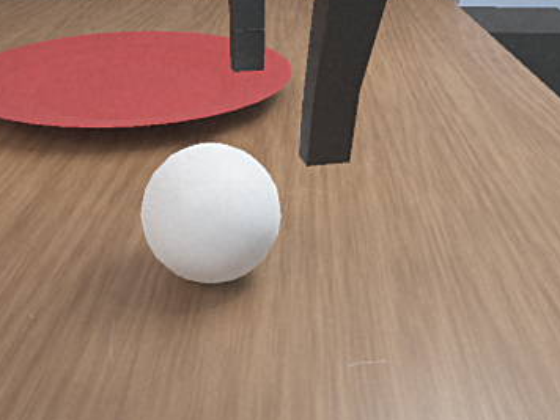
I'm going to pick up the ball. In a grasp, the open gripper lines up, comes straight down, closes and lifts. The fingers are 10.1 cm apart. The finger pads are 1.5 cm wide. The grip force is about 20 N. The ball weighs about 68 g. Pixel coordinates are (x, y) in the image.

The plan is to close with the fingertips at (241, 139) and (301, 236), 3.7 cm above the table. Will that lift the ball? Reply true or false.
false
